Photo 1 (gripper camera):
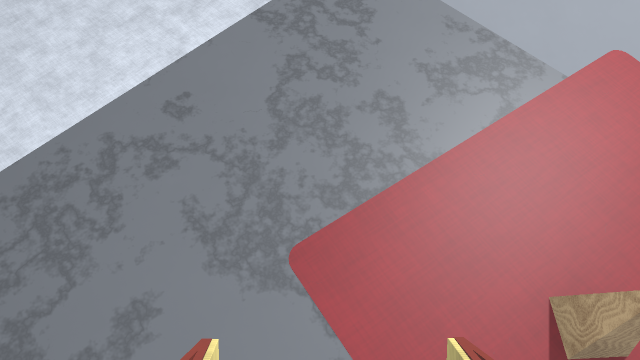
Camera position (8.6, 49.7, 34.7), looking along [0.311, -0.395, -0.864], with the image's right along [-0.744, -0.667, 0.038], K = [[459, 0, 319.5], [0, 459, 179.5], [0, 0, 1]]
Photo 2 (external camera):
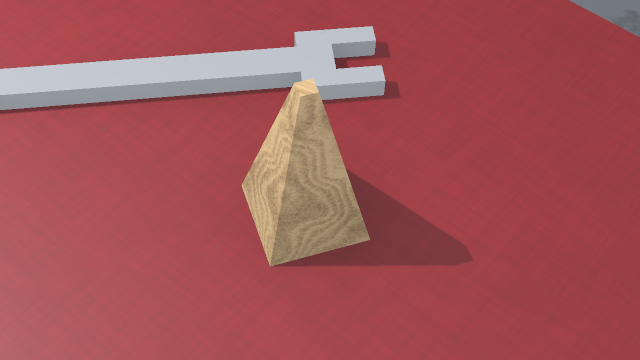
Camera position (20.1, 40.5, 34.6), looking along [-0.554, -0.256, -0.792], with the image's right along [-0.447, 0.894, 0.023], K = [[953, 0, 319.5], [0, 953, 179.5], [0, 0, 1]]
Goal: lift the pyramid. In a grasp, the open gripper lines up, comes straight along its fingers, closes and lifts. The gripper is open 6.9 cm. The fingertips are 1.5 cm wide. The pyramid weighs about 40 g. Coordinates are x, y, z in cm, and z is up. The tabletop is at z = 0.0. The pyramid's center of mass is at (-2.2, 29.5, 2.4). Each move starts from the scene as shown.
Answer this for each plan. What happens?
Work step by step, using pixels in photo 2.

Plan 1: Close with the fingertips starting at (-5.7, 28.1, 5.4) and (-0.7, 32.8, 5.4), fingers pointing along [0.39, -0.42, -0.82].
Open fingertips: (314, 65) and (363, 190)
Their height above the table: 5.4 cm
Way in: clear.
The fingers overlap it by 0.2 cm from their tips.
They meet a corner or a slope.
That's too steep for friction to hold.
Answer: It slips out as the fingers close.

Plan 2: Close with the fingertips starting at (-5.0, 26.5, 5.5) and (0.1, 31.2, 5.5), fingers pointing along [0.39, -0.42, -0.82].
Open fingertips: (273, 61) and (318, 186)
Their height above the table: 5.5 cm
Way in: clear.
The fingers overlap it by 2.3 cm from their tips.
Width at the pads: 2.0 cm
Once gripped, the pads press on it about 15° from head-on.
Weight: about 40 g
Center of mass: (305, 179)
The pads can hold that.
Answer: It's held firmly, and lifts cleanly.

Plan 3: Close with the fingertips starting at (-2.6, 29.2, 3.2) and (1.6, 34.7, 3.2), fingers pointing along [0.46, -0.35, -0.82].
Open fingertips: (304, 158) and (382, 284)
Their height above the table: 3.2 cm
Way in: a finger hits the pyramid at (320, 107).
Answer: A finger hits the pyramid on the way in.

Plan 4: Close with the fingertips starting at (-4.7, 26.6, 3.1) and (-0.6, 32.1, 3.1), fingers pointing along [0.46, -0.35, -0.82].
Open fingertips: (273, 104) and (345, 220)
Their height above the table: 3.1 cm
Way in: clear.
The fingers overlap it by 2.4 cm from their tips.
Width at the pads: 3.2 cm
Once gripped, the pads press on it about 15° from head-on.
Weight: about 40 g
Center of mass: (305, 179)
The pads can hold that.
Answer: It's held firmly, and lifts cleanly.

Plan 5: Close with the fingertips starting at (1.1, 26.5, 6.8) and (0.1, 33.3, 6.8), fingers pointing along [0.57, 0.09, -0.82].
Open fingertips: (196, 140) and (370, 187)
Their height above the table: 6.8 cm
Way in: clear.
Between the pads: nothing. They close 0.4 cm to the side of it.
Answer: The fingers miss it, and close on air.
